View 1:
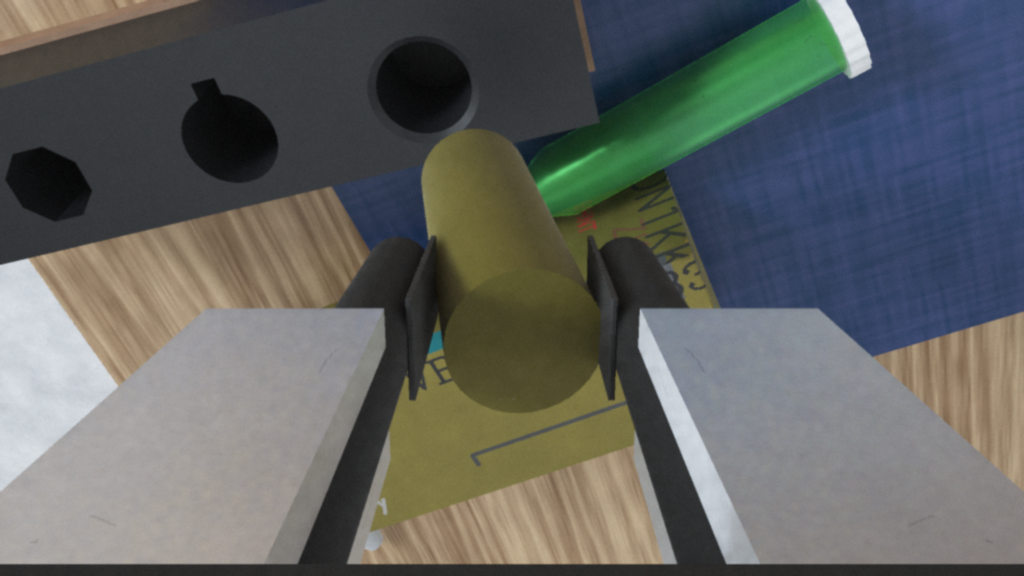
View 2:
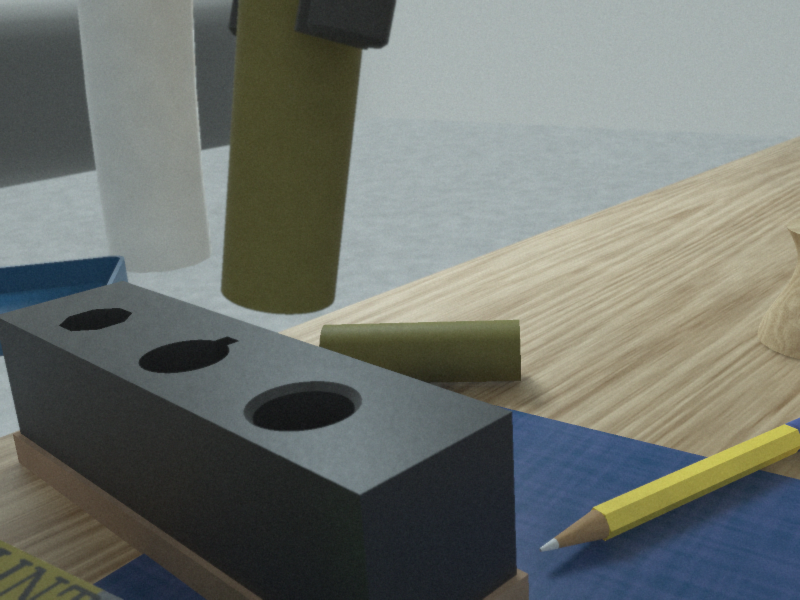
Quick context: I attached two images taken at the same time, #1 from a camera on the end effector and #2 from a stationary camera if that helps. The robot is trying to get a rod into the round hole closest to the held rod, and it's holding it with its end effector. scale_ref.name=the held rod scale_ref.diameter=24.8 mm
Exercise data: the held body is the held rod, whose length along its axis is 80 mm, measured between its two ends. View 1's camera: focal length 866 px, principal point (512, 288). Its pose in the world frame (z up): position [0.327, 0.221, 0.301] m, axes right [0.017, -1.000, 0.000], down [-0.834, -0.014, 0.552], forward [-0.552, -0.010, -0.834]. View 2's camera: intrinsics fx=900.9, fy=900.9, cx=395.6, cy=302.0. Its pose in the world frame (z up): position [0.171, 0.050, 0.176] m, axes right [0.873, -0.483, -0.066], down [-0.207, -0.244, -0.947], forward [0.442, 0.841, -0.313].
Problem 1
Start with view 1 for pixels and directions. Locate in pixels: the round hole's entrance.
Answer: (423, 91)
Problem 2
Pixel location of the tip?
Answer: (474, 180)
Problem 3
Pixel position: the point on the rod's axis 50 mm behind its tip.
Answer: (500, 265)
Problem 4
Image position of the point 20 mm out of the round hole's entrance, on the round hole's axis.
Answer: (416, 121)
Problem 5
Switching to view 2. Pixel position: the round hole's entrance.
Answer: (303, 404)
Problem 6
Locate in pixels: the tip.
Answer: (278, 292)
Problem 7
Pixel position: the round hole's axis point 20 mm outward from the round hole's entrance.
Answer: (294, 329)
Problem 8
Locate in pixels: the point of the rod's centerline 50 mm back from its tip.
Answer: (298, 58)
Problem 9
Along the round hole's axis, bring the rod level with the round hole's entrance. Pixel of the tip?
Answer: (294, 435)
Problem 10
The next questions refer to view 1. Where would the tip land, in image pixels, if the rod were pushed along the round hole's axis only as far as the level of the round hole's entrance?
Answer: (479, 122)
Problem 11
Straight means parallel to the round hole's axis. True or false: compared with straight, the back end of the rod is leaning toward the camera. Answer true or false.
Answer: true
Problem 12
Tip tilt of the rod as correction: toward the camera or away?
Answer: As correction, the tip should be tilted 10° toward the camera.
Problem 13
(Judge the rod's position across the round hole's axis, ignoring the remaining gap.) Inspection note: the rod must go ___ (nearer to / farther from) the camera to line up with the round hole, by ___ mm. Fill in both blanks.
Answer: Nearer to, 6 mm
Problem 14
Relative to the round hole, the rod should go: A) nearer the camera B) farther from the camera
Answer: A
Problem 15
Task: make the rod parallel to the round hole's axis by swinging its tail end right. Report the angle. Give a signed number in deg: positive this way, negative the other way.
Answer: -6
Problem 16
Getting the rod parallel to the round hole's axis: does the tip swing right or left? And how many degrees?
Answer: right, 6 degrees
